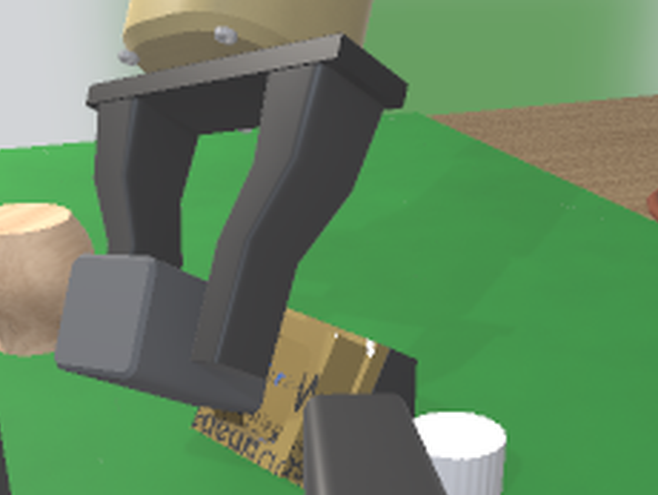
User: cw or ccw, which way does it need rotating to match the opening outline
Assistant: cw

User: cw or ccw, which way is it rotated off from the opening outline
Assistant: ccw

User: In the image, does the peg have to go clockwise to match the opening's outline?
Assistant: Yes.

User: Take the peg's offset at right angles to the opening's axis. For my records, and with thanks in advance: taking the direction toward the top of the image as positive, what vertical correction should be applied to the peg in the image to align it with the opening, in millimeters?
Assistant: -3.6 mm

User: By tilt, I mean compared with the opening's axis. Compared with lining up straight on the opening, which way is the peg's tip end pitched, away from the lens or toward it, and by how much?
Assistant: Away from the lens, 7°
